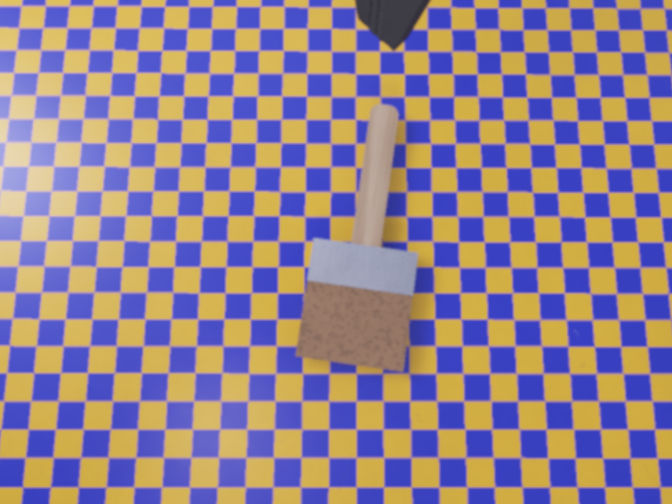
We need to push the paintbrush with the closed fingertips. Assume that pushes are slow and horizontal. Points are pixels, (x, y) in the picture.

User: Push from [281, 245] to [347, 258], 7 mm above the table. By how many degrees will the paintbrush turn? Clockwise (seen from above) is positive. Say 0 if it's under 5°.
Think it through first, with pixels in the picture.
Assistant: In the picture, it goes mostly right.
The center of mass is at [363, 261].
The push's line passes through the center of mass.
Pushing right, through the center of mass, slides it with almost no turn.
Answer: 0
